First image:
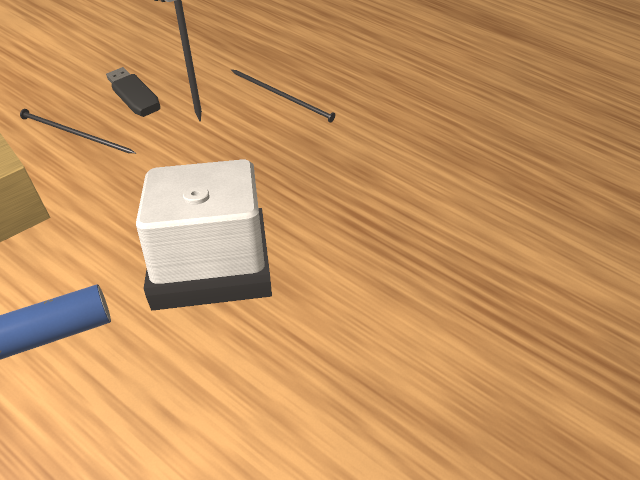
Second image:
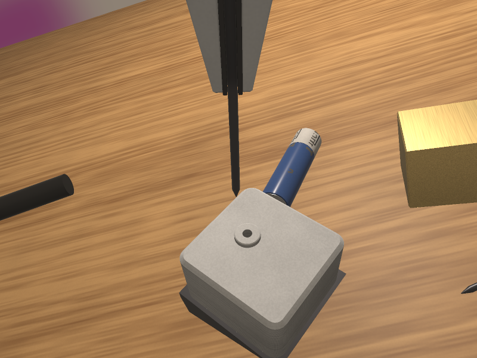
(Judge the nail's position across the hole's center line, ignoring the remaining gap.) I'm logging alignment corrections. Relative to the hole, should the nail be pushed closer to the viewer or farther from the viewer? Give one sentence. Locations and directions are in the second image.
It should be pushed farther from the viewer.
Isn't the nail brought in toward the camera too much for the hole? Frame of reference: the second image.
Yes
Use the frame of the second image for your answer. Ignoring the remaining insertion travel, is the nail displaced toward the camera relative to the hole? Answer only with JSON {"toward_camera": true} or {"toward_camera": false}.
{"toward_camera": true}
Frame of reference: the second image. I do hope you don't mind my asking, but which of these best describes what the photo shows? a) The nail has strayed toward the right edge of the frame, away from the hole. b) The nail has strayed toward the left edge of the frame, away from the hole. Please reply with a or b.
b
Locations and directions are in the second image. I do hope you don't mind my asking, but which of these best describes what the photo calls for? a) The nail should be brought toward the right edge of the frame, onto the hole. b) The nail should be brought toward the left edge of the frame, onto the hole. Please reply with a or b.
a
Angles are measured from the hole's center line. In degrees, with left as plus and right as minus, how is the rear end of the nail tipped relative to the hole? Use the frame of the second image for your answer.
-2°
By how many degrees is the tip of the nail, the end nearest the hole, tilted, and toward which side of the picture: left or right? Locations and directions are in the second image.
2° to the left
